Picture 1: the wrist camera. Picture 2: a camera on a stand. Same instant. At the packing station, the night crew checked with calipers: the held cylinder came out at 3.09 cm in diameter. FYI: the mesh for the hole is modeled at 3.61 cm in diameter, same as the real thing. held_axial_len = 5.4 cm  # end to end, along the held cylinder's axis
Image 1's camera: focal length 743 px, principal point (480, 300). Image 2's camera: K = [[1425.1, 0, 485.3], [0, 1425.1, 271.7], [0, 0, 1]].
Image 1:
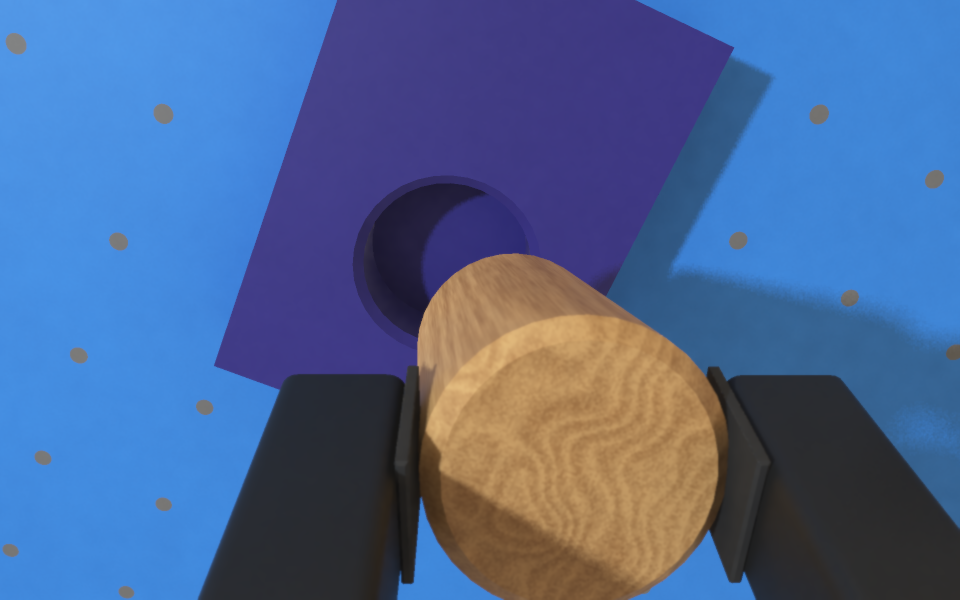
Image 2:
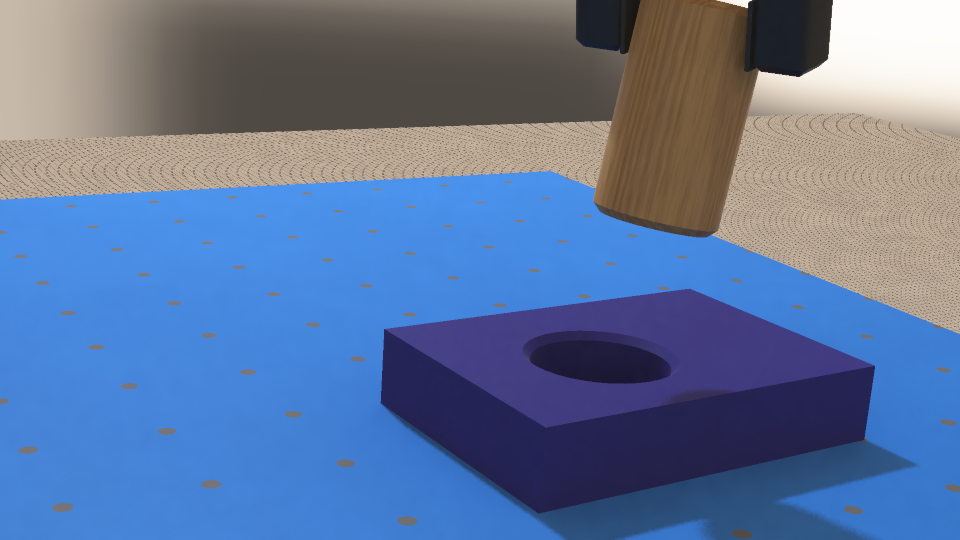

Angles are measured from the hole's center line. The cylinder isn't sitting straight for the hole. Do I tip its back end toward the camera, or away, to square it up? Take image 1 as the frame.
Away
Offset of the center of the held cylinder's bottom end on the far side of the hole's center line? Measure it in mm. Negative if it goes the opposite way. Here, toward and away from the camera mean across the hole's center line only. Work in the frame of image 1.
1.5
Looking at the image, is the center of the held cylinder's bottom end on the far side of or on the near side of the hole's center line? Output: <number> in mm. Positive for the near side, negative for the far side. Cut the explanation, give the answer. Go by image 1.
-1.5
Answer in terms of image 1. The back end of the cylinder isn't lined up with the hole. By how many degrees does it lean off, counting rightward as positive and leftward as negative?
+4°
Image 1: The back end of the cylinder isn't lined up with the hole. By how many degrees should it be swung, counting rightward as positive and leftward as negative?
-4°
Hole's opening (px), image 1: (447, 269)
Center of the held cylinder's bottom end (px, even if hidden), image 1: (510, 344)
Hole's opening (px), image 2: (601, 355)
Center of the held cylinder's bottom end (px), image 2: (653, 223)
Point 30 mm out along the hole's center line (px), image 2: (611, 241)
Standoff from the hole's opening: 37.2 mm
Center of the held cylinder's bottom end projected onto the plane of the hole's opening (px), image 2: (638, 368)
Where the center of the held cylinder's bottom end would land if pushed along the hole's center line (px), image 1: (501, 274)
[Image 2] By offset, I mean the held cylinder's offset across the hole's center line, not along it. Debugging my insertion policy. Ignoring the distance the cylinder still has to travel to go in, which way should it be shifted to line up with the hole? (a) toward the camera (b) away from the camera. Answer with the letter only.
b
